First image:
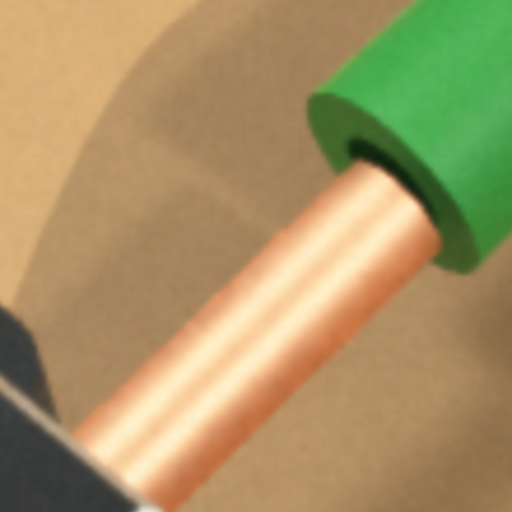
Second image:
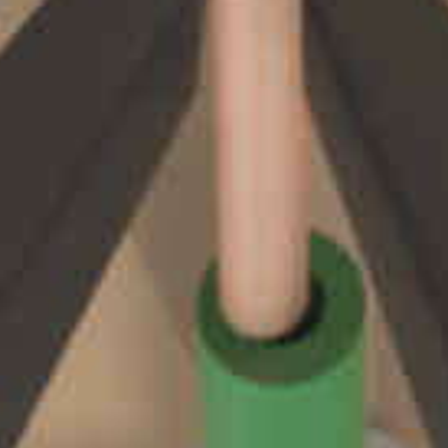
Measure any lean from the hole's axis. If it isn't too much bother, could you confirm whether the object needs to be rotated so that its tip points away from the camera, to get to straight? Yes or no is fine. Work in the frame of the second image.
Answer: Yes
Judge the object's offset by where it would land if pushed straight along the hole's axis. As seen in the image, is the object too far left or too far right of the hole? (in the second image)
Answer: Too far left
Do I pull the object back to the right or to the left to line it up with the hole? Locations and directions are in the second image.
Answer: right
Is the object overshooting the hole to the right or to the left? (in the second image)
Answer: left
